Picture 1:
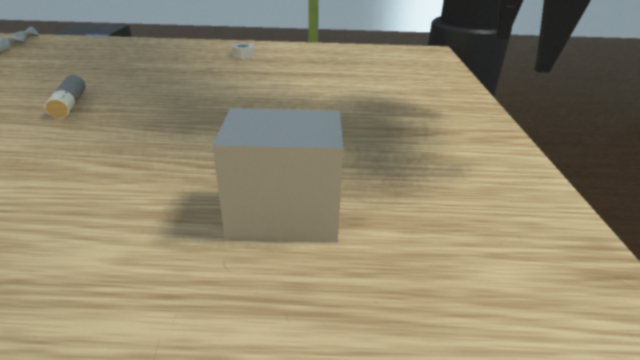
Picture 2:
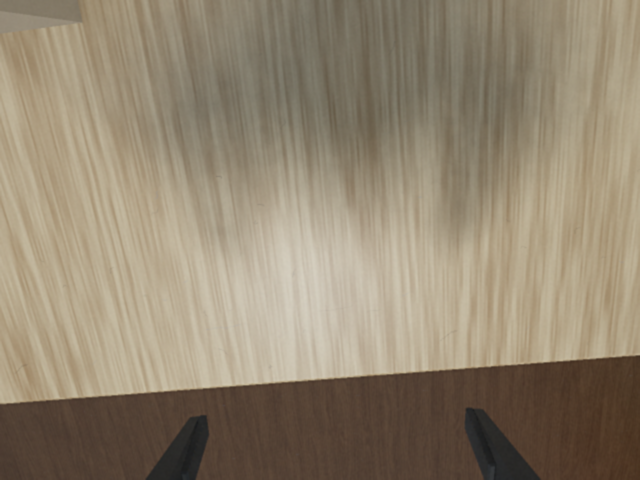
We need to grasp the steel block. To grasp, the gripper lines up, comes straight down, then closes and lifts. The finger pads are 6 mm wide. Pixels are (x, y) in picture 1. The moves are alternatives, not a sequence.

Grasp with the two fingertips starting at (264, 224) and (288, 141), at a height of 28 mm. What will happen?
It's held firmly, and lifts cleanly.

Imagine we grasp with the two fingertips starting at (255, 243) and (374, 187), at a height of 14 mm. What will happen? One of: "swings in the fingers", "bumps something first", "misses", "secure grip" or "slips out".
slips out

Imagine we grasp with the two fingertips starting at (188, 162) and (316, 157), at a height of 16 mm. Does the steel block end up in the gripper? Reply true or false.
false

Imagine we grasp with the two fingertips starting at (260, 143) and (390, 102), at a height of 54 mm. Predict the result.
The fingers miss it, and close on air.

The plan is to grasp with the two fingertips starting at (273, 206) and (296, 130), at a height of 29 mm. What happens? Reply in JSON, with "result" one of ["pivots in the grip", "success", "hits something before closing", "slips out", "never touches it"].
{"result": "success"}

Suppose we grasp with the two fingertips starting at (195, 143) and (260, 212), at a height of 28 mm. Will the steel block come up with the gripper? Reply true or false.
false

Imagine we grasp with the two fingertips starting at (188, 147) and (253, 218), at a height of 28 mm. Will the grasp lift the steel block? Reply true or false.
false

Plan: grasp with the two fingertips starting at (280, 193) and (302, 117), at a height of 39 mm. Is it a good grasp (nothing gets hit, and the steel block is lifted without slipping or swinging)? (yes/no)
yes

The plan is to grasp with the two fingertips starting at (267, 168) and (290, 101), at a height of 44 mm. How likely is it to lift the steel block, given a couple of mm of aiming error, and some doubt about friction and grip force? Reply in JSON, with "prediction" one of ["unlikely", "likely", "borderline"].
{"prediction": "borderline"}

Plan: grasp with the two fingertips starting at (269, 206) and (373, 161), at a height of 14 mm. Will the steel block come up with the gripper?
No.

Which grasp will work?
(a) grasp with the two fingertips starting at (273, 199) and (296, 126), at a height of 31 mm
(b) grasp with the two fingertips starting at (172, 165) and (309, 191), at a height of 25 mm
(a)
